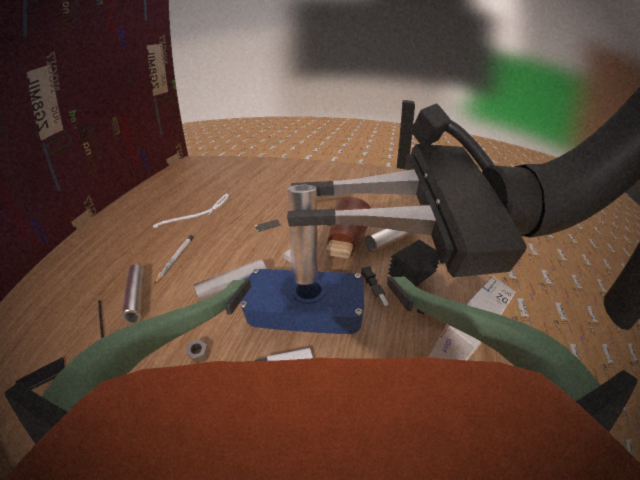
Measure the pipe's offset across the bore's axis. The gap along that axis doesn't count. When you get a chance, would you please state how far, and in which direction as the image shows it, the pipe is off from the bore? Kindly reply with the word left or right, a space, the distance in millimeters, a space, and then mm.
left 2 mm

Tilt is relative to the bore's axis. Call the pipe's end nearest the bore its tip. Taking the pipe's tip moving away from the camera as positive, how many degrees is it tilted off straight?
-11°
